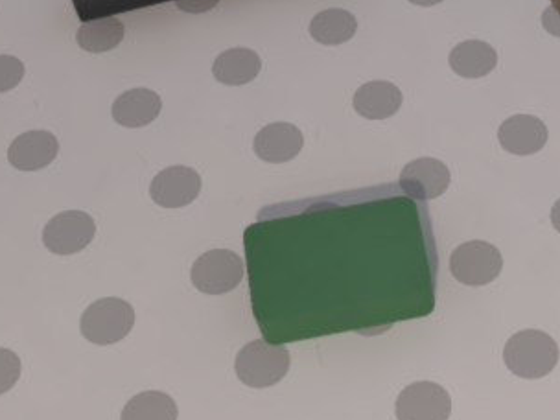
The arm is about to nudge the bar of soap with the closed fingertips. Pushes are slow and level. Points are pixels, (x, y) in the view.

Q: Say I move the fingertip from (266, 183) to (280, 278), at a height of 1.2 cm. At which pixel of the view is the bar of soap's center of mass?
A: (339, 269)

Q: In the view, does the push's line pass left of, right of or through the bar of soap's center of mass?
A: Left of it

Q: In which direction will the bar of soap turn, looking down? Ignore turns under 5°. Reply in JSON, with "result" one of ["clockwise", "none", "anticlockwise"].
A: {"result": "anticlockwise"}
